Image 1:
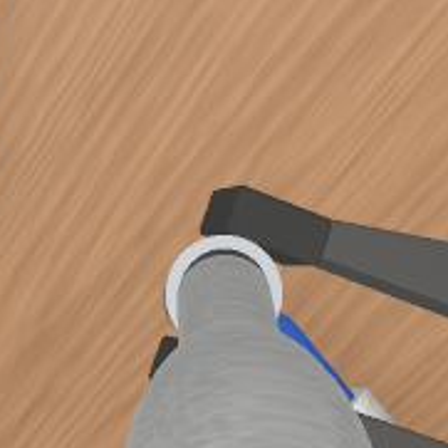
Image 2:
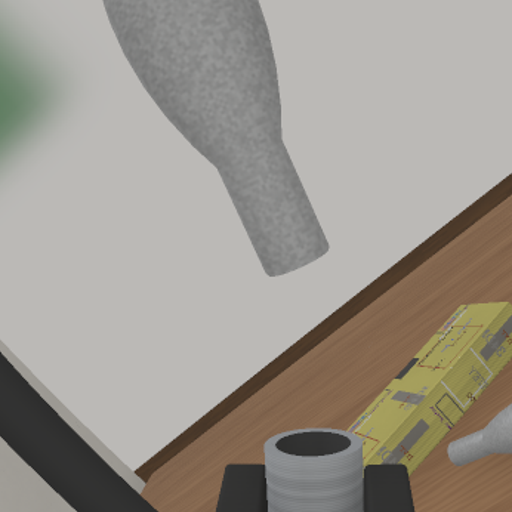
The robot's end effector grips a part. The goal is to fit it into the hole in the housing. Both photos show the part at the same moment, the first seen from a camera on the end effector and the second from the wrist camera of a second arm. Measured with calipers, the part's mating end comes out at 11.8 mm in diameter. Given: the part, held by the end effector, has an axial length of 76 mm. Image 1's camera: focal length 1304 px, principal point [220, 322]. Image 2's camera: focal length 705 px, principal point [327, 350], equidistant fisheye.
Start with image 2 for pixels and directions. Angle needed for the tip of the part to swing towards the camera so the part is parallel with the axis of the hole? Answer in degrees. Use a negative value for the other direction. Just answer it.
+7
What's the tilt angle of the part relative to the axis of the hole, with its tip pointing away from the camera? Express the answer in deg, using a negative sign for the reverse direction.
+7
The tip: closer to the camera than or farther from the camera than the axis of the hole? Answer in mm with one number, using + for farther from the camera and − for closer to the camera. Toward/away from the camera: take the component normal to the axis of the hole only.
+1.5
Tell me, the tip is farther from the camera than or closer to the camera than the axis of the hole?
farther
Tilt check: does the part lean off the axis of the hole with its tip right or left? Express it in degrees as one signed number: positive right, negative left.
+22
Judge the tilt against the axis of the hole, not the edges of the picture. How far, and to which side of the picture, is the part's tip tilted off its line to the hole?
22° to the right
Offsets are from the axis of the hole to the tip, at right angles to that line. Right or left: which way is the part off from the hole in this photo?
It's off to the left.
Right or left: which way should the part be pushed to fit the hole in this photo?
It should be pushed to the right.
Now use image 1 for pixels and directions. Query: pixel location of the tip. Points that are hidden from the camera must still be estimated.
[223, 297]
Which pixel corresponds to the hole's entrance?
[224, 293]
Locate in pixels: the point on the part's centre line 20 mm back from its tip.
[233, 366]
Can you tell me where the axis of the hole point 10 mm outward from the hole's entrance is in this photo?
[228, 292]
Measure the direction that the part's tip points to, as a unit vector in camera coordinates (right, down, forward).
[-0.05, -0.40, 0.92]
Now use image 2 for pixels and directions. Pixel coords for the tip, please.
[298, 261]
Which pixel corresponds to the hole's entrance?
[313, 443]
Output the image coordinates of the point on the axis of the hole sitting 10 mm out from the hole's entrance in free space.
[311, 388]
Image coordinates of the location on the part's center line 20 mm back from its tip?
[249, 154]
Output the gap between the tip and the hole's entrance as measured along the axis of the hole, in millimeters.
31.9
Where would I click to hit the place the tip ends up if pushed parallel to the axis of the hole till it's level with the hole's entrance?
[305, 440]
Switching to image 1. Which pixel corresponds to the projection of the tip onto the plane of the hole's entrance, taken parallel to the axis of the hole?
[211, 299]
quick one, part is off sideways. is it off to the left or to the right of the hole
to the left
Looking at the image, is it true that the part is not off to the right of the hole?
Yes
